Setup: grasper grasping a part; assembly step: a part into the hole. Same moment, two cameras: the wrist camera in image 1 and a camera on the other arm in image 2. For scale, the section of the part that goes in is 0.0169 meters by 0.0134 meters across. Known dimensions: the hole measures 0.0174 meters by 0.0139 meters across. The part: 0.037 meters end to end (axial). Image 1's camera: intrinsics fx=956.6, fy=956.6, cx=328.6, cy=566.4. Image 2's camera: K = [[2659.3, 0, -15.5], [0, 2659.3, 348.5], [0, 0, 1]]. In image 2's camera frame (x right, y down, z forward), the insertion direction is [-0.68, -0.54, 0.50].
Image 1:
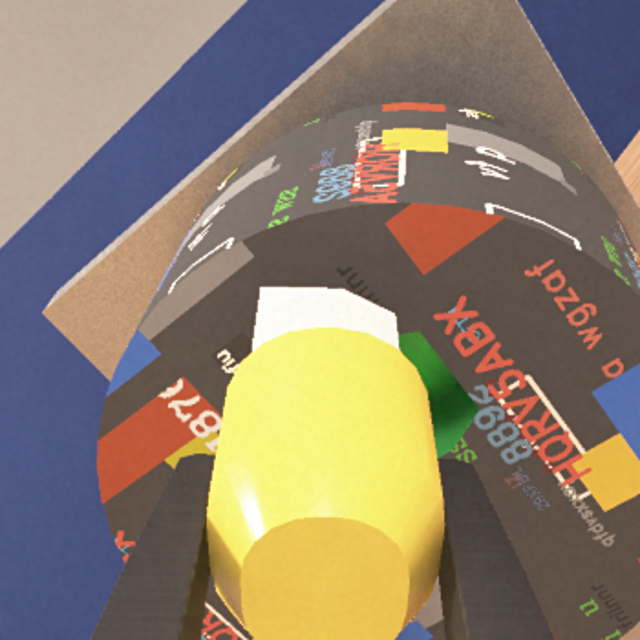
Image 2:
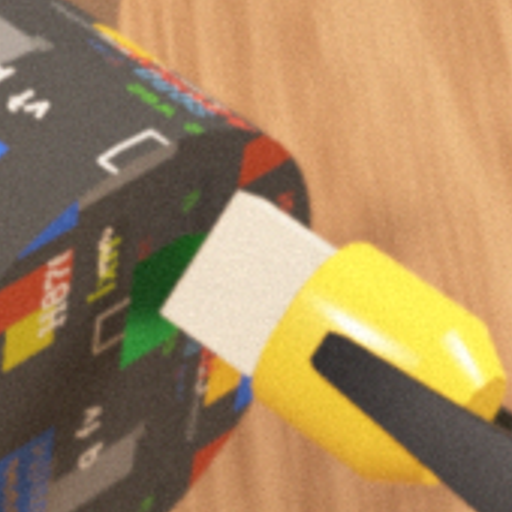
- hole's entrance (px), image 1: (400, 403)
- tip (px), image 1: (327, 364)
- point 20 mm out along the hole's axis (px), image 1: (396, 503)
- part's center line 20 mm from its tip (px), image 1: (326, 472)
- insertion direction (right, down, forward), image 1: [0.08, -0.63, 0.77]
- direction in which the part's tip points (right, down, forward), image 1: [0.00, -0.64, 0.77]
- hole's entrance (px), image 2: (166, 293)
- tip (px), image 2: (220, 258)
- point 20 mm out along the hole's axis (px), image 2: (286, 381)
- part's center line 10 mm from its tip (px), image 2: (285, 303)
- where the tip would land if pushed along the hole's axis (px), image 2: (172, 223)
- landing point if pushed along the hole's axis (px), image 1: (332, 331)
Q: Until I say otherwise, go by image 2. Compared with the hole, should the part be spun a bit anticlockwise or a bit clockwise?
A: anticlockwise
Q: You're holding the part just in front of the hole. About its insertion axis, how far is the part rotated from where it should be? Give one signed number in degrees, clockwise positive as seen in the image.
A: +40°
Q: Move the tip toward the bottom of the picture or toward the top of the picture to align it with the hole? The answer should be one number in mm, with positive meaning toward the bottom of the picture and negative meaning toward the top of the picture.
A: +7.3
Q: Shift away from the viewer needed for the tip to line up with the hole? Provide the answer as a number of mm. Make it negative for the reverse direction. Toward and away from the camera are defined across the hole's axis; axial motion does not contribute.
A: +9.3
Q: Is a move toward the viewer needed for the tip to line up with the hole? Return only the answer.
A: no
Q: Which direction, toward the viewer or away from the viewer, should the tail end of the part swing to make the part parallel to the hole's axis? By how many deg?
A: 4 degrees toward
